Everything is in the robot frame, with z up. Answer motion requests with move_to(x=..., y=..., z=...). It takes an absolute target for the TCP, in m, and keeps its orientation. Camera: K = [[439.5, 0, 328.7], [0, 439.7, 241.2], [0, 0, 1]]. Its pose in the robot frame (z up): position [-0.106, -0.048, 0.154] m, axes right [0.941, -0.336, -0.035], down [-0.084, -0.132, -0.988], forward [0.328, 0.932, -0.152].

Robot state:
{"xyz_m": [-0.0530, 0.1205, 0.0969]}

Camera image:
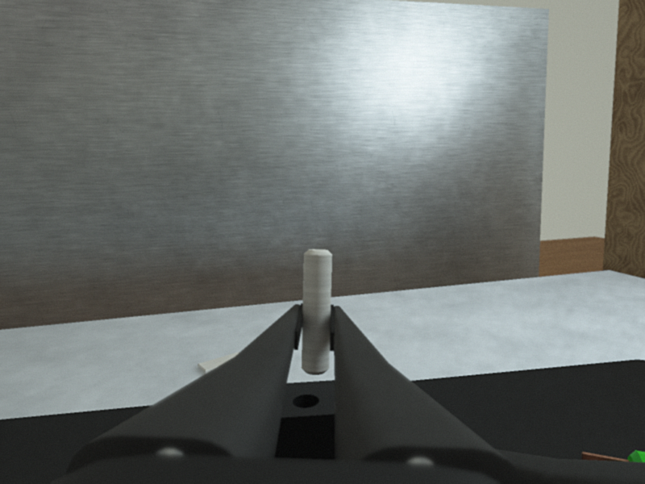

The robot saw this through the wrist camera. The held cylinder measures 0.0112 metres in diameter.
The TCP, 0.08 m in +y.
move_to(x=-0.0530, y=0.2005, z=0.0969)

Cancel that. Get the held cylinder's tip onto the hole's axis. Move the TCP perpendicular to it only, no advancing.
move_to(x=-0.0515, y=0.1419, z=0.0969)
